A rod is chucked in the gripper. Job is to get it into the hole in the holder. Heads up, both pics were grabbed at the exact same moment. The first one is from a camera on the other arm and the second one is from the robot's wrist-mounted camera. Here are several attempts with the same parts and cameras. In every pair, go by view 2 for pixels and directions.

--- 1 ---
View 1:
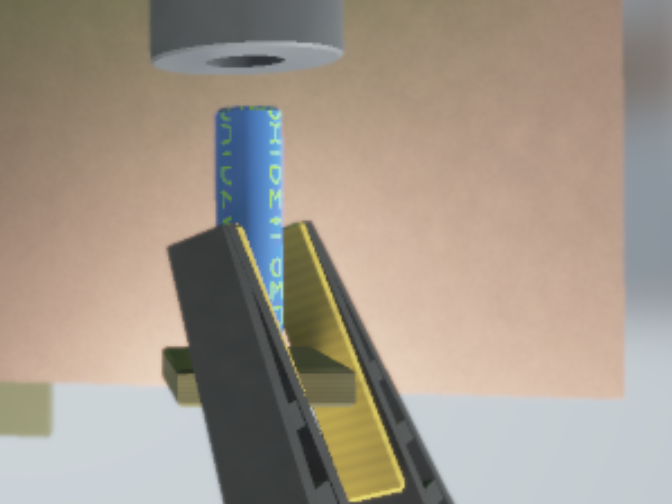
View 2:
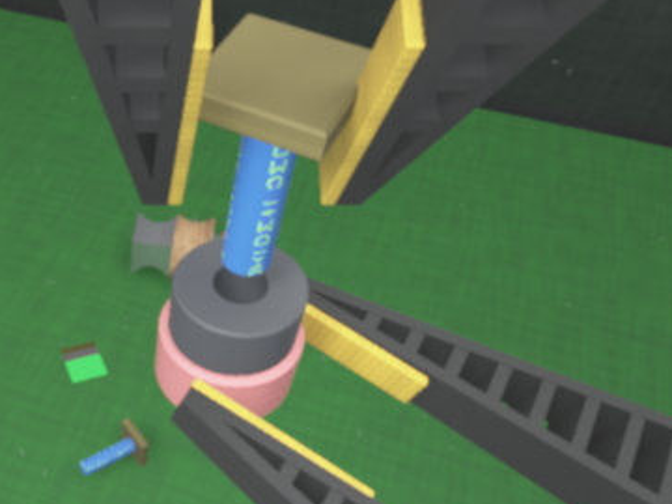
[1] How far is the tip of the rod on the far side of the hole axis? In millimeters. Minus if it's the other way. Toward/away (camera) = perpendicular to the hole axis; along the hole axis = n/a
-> 0
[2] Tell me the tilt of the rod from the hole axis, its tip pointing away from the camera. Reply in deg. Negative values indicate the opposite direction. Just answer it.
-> 0
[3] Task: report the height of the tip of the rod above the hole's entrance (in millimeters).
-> 6 mm

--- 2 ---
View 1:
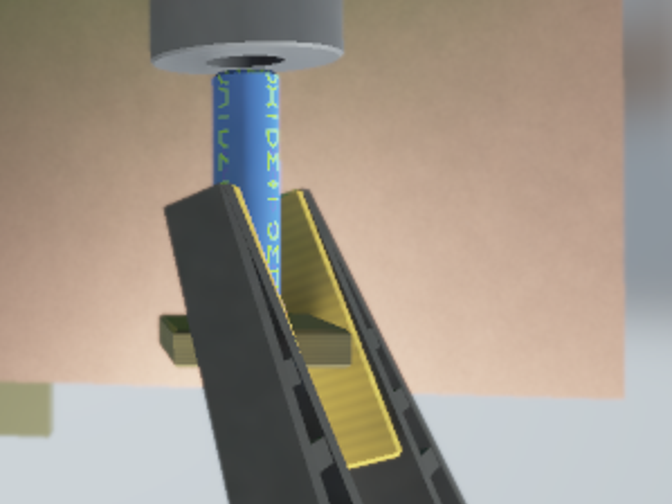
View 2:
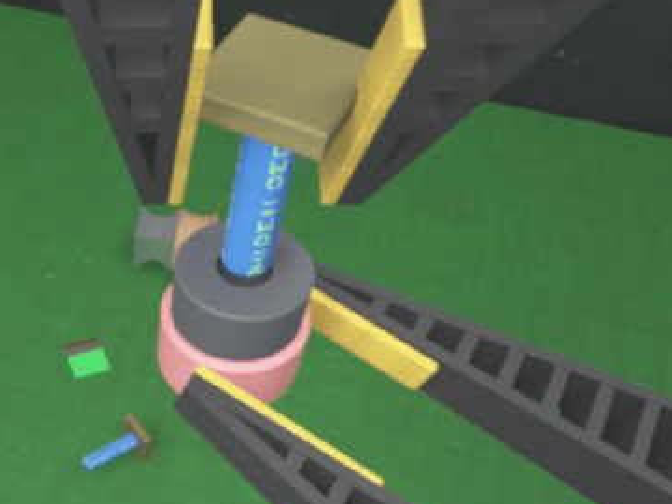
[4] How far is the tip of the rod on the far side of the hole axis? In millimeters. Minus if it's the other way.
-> 0
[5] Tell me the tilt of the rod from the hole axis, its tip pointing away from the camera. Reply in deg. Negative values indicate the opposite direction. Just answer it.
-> 0
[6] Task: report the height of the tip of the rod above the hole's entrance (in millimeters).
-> 1 mm
